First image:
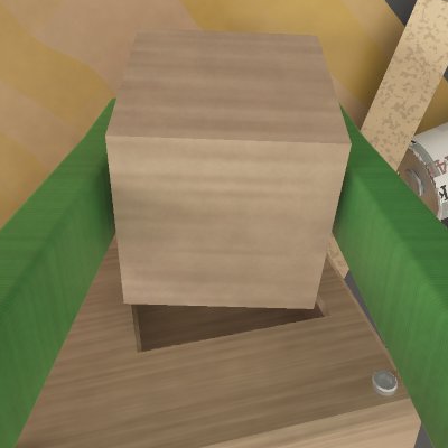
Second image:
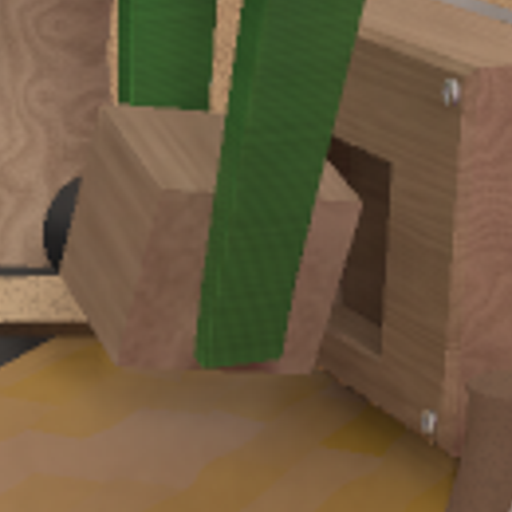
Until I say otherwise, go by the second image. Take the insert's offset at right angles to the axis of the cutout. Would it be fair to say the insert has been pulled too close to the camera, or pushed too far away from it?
pushed
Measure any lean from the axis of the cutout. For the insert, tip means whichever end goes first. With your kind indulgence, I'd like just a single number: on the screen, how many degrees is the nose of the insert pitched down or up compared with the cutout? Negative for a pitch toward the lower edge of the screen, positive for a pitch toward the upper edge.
-8°
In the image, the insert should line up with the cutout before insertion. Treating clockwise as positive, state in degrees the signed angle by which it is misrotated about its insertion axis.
+14°
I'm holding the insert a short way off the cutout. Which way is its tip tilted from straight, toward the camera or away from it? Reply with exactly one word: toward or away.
away
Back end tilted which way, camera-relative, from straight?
Toward the camera.
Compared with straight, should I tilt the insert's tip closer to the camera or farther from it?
Closer to the camera.
